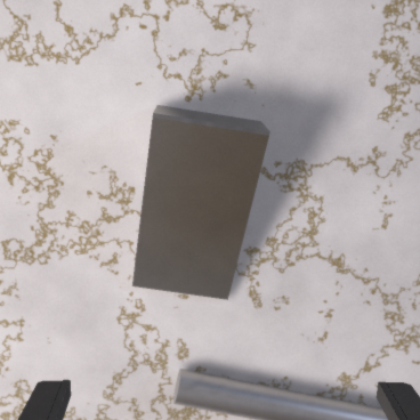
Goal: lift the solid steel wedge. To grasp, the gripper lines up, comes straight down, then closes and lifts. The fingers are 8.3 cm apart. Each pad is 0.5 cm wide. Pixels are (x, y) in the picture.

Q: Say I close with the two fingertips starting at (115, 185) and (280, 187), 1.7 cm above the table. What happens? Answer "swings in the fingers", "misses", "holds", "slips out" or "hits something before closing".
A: holds
